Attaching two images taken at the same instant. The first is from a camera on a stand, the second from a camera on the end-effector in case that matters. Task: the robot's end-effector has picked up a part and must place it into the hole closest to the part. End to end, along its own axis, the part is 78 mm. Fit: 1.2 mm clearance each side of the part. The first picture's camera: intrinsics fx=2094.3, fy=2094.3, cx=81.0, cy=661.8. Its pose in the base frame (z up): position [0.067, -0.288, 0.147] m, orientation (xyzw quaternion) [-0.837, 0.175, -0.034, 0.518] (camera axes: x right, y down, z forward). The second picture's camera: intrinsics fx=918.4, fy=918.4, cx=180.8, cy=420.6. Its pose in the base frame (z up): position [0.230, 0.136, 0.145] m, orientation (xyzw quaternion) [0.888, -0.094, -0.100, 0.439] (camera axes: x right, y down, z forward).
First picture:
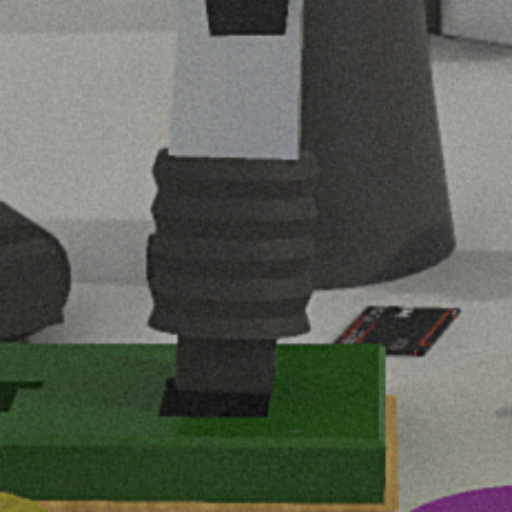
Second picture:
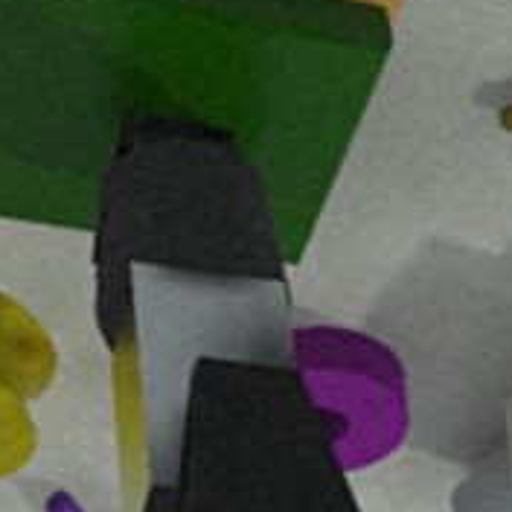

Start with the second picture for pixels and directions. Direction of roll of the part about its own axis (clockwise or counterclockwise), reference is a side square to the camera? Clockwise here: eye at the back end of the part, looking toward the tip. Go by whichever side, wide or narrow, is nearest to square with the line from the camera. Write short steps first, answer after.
Across its tip, its midline runs from (133, 172) to (223, 185)
Square to the camera, that would run from (133, 184) to (224, 174)
So it's rolled about 17° clockwise
Answer: Clockwise
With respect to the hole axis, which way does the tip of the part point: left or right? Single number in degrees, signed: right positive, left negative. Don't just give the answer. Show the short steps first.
Tip at (179, 179)
30 mm back along its center line: (190, 283)
If it were straight, that would be at (176, 307)
The difference has a component of 13.2 px right
At about 6.55 px/mm, that's 13.2 / 6.55 = 2.0 mm
Its back end leans asin(2.0 / 30) = 4° that way, so its tip points left
Answer: -4
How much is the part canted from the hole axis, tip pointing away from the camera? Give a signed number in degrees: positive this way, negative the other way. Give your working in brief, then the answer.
If it were straight, the part would be seen about 40° from end-on
It's seen about 31° from end-on
Its back end leans 40 - 31 = 9° toward the camera, so its tip points away from the camera
Answer: 9
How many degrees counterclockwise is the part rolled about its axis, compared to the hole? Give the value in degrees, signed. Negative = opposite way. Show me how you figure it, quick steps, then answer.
Across its tip, its midline runs from (133, 172) to (223, 185)
Matched to the hole, that would run from (133, 172) to (223, 185)
So it's rolled about 0°
Answer: 0
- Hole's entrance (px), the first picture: (216, 397)
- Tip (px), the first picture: (226, 382)
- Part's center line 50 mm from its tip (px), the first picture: (238, 89)
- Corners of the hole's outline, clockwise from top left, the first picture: (167, 377), (272, 378), (267, 417), (157, 417)
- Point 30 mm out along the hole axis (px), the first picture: (214, 232)
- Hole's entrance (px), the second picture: (169, 165)
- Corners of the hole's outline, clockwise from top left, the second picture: (123, 109), (236, 129), (210, 214), (107, 197)
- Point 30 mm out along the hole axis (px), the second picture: (165, 290)
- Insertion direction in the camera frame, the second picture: [0.01, -0.81, 0.58]
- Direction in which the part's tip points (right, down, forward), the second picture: [-0.06, -0.71, 0.70]
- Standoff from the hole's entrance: 2.9 mm
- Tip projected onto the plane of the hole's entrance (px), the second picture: (179, 168)
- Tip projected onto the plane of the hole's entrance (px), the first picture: (226, 398)
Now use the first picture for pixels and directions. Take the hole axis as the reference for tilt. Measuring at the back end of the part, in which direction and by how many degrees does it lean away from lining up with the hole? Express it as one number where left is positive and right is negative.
-3°
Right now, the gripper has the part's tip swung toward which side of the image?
Left
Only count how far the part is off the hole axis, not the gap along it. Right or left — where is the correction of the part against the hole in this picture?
Left
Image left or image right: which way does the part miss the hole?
Image right
